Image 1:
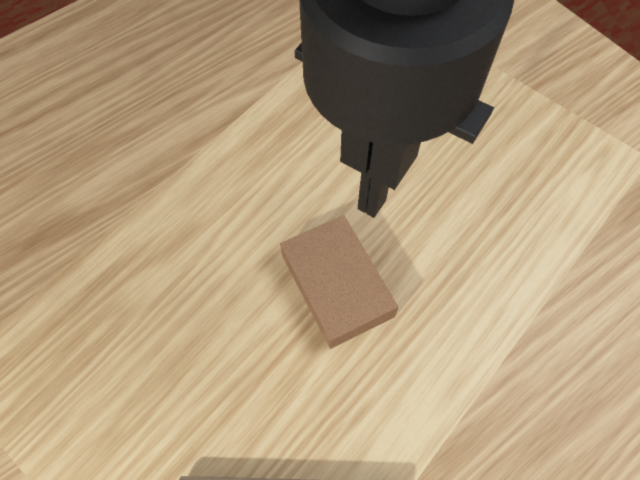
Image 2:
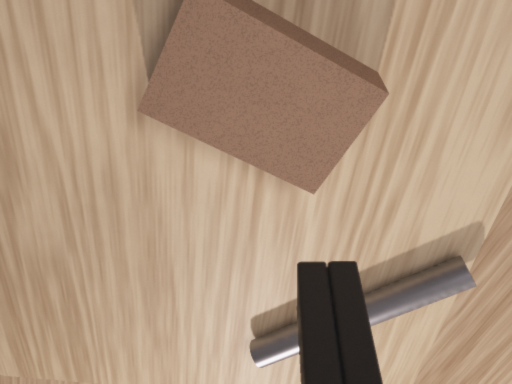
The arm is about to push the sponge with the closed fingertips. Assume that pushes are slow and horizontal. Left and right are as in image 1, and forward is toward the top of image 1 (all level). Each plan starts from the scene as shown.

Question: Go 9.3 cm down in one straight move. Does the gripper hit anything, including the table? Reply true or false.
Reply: false

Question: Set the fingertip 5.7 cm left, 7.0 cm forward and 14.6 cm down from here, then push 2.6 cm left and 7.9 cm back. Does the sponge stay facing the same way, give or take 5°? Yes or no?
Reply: No

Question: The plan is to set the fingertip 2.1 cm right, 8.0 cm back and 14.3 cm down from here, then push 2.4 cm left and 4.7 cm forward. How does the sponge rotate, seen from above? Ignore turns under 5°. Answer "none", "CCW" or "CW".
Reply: none

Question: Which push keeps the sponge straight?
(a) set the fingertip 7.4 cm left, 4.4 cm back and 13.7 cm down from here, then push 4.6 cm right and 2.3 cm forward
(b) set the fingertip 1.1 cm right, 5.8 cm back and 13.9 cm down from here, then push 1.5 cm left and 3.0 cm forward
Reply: (b)

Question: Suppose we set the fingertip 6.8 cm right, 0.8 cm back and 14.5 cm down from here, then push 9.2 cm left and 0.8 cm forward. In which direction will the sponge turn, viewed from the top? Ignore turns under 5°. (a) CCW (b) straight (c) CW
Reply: c

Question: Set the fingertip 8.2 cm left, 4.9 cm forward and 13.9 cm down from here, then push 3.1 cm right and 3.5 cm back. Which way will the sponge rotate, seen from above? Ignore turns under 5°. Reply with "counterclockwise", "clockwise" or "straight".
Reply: counterclockwise
